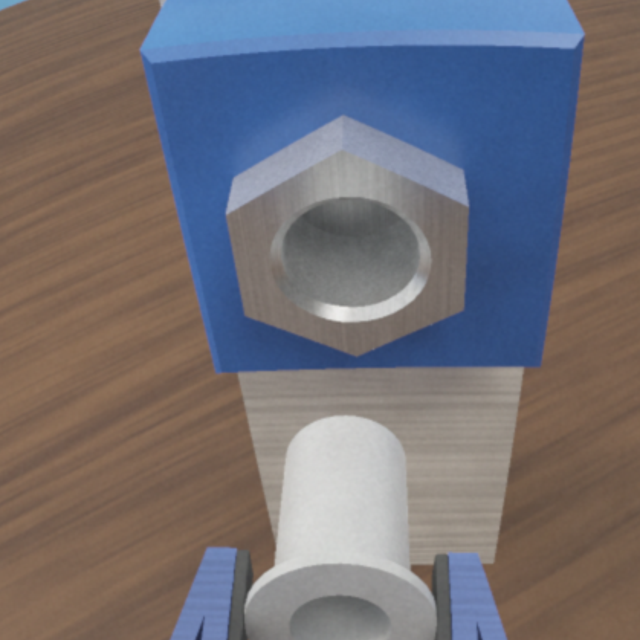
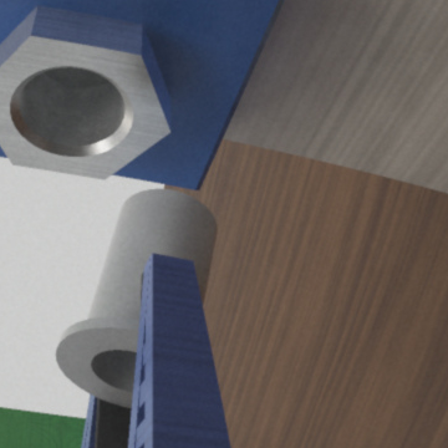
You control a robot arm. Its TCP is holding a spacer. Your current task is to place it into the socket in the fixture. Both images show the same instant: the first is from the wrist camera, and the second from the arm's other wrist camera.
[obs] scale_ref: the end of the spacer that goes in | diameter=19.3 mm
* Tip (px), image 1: (345, 462)
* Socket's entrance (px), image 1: (350, 262)
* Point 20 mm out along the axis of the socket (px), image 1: (348, 347)
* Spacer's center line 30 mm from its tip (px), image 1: (341, 607)
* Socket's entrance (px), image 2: (71, 114)
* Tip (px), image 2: (168, 224)
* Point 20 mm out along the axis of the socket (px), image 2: (61, 183)
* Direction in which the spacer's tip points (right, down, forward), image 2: [0.21, -0.81, 0.55]
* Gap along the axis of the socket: 24 mm
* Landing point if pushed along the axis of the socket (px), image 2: (168, 136)
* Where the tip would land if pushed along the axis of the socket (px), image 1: (348, 356)
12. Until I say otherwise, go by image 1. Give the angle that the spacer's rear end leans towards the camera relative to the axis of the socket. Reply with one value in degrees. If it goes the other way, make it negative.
10
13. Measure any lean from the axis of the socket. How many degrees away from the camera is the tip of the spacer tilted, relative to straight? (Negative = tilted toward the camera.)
10°
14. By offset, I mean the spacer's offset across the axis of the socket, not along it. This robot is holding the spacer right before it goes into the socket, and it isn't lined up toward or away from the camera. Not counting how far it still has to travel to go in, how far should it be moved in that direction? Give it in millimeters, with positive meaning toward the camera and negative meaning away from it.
+22 mm
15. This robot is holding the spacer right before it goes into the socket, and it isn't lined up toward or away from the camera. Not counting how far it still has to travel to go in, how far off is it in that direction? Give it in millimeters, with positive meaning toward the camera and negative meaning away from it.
-22 mm
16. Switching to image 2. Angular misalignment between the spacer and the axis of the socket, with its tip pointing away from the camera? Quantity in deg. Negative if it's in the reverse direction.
2
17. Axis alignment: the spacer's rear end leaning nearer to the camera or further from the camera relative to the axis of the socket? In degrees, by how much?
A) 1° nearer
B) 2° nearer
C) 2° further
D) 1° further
B
